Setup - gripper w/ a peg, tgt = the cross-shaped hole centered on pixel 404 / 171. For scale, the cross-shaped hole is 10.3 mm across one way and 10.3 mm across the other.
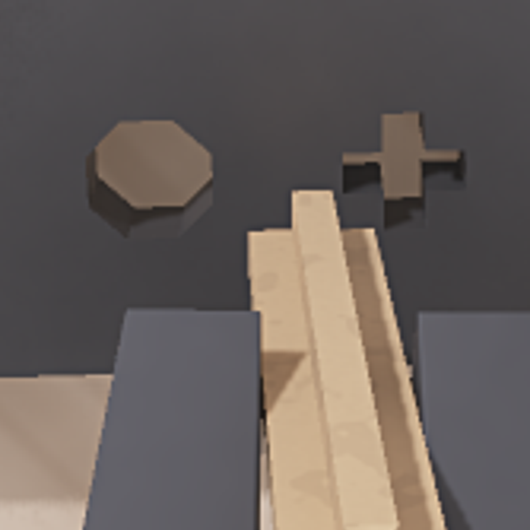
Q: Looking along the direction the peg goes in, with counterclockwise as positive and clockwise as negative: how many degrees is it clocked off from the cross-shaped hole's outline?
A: -3°

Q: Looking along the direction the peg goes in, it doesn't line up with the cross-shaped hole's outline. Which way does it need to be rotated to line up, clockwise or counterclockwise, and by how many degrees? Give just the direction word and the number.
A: counterclockwise 3

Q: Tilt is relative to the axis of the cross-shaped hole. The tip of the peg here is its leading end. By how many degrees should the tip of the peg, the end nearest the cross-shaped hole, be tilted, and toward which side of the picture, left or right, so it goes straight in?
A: 3° to the right

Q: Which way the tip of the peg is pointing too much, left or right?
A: It points too much to the left.

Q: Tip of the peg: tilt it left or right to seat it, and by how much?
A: Right by 3°

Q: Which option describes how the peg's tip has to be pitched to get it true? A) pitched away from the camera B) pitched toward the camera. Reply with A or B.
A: A

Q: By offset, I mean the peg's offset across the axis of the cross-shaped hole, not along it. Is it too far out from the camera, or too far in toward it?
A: Too far out from the camera, 2 mm.

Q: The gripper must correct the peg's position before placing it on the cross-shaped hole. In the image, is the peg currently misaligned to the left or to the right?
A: To the left

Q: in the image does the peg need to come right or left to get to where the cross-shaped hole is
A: right

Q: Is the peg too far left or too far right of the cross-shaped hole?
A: left
